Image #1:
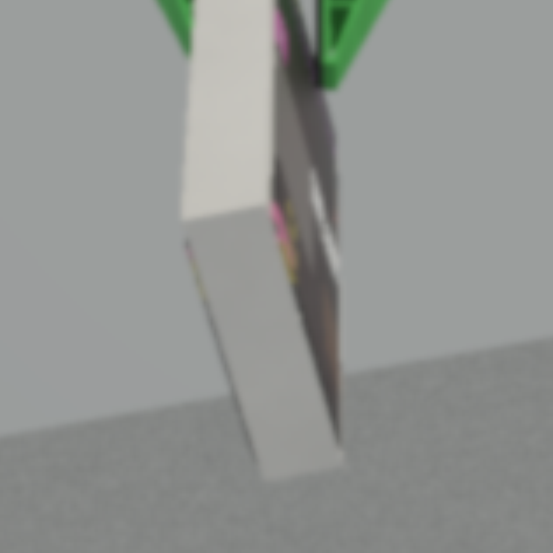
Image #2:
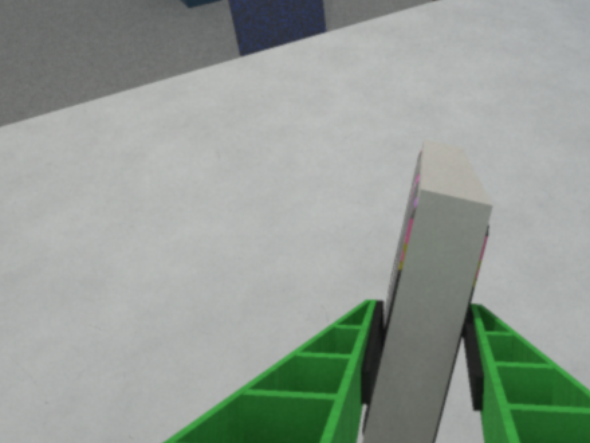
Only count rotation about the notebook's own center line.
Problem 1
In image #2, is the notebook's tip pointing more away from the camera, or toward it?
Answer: Away
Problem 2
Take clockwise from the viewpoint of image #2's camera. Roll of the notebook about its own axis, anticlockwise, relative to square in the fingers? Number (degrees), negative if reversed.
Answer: -12
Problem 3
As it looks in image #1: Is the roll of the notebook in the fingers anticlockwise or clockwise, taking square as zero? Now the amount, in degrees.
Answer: 12 degrees anticlockwise
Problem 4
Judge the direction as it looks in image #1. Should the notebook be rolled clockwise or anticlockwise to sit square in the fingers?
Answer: Clockwise
